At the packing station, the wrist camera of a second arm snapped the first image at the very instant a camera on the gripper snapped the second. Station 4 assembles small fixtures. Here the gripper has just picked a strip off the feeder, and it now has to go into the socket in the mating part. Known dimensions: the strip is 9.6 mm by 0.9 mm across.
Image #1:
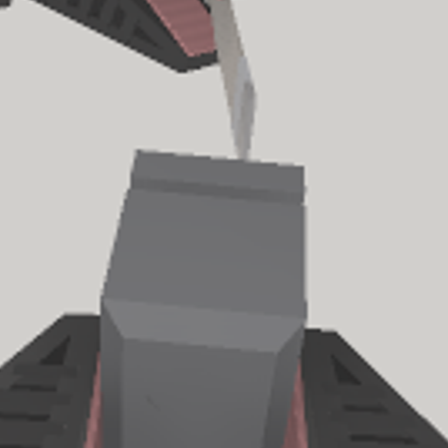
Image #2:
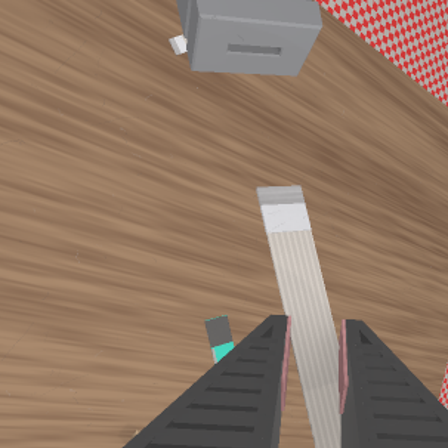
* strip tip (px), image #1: [247, 134]
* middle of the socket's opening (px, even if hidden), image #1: [210, 262]
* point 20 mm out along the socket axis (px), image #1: [222, 159]
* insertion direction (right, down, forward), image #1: [-0.07, 0.68, -0.73]
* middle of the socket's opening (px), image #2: [255, 50]
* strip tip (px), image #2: [278, 187]
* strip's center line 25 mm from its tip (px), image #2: [305, 301]
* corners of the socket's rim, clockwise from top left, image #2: [229, 45], [282, 48], [279, 56], [227, 52]
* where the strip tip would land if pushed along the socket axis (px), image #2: [252, 59]
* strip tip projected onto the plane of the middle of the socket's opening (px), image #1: [238, 266]
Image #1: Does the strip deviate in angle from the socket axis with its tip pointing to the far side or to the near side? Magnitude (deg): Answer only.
2° to the far side
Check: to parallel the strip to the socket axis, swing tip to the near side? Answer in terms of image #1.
yes
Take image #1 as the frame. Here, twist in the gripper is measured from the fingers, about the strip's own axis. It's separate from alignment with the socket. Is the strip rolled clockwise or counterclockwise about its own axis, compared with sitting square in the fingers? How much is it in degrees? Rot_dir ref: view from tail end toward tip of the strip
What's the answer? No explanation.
17° clockwise
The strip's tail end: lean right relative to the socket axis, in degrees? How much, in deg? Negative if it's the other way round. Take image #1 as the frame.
-9
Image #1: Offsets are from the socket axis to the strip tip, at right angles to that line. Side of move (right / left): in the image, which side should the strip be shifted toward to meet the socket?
Left
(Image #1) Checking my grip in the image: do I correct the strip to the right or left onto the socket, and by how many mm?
Left, 2.7 mm
